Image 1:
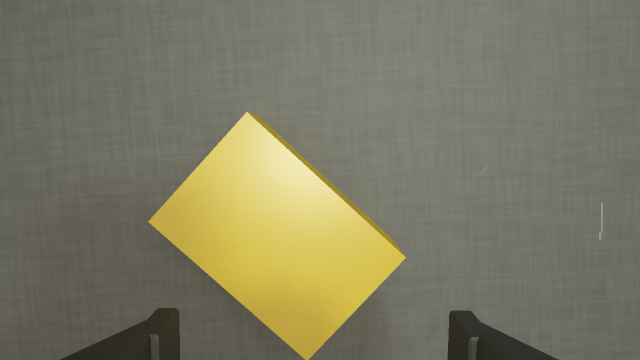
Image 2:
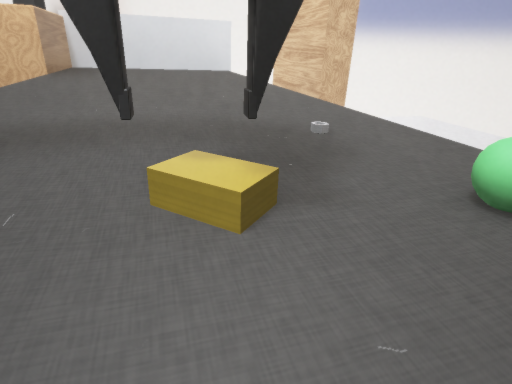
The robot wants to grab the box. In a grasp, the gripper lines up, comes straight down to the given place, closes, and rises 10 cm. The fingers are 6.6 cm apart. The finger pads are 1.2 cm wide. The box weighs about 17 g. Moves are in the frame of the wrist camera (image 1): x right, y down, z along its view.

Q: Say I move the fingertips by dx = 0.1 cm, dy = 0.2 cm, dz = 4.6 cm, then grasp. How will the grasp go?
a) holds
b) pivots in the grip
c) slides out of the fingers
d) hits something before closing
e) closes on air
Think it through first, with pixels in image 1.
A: Open fingertips: (222, 297) and (415, 299)
Their height above the table: 0.5 cm
Way in: clear.
The fingers overlap it by 1.9 cm from their tips.
They meet a corner or a slope.
That's too steep for friction to hold.
Answer: c

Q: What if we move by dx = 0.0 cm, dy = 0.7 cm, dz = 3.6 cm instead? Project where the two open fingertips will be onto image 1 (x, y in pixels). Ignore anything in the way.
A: (213, 321) and (417, 323)

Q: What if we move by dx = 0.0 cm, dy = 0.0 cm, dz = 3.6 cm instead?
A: (212, 300) and (418, 302)

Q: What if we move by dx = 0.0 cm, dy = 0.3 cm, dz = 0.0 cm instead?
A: (180, 349) and (447, 351)

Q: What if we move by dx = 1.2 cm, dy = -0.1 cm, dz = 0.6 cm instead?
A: (233, 326) and (488, 328)

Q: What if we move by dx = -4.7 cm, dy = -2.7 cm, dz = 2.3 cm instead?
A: (41, 221) and (266, 223)
